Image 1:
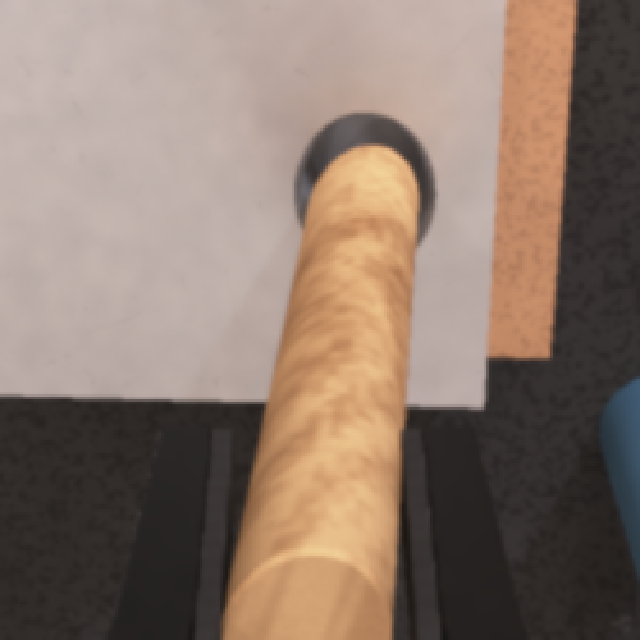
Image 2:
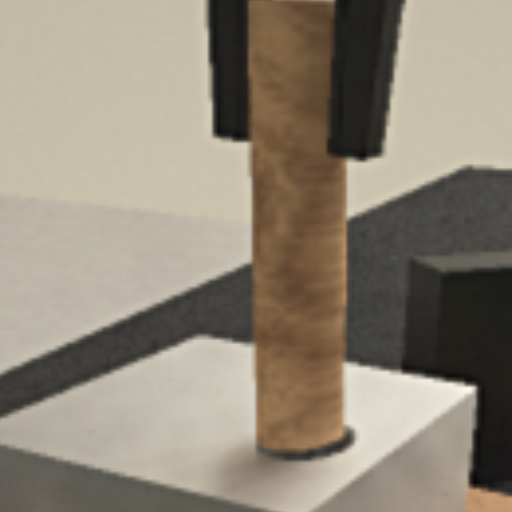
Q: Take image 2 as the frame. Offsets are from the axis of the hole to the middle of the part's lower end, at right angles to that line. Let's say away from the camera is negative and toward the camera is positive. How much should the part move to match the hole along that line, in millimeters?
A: -1.8 mm

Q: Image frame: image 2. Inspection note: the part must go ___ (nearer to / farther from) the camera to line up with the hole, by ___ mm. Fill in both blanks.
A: Farther from, 1.8 mm

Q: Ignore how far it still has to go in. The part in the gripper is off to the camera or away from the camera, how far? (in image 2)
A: To the camera, 1.8 mm.

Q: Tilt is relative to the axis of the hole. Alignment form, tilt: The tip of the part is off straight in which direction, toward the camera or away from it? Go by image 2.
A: The tip is off straight by 4° toward the camera.

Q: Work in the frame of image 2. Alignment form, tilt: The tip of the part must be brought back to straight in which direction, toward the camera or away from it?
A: The tip must be brought back 4° away from the camera.

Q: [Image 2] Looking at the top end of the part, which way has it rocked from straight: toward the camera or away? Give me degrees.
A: Away from the camera, 4°

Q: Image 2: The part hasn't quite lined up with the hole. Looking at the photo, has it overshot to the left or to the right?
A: It has overshot to the left.

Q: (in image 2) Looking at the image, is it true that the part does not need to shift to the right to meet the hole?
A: No
